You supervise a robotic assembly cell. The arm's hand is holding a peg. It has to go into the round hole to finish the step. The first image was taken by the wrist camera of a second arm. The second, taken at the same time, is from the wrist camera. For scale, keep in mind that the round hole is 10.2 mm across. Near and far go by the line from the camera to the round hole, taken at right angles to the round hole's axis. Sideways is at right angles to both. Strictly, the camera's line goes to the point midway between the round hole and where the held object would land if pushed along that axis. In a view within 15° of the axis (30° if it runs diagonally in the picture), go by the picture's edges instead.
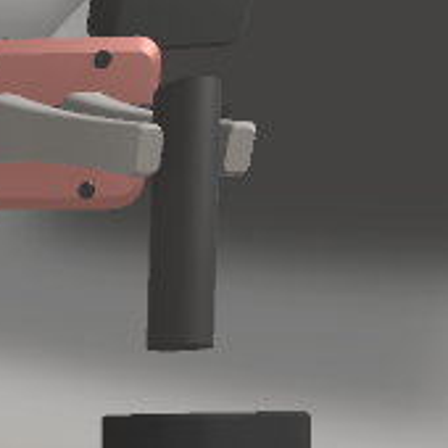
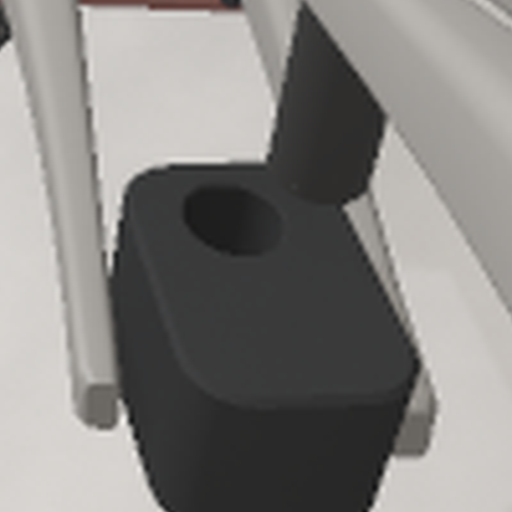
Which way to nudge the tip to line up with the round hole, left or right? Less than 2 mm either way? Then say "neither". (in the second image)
Left
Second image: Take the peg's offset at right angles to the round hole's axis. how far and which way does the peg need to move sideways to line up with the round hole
6.7 mm left
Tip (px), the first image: (179,347)
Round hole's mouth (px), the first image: (224,412)
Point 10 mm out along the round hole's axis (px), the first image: (225,348)
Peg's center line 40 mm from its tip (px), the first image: (186,95)
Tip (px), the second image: (318,168)
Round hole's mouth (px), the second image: (234,218)
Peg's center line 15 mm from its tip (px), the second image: (344,59)
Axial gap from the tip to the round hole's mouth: 10.6 mm
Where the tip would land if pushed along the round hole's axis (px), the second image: (299,240)
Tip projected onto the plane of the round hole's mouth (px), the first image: (178,413)
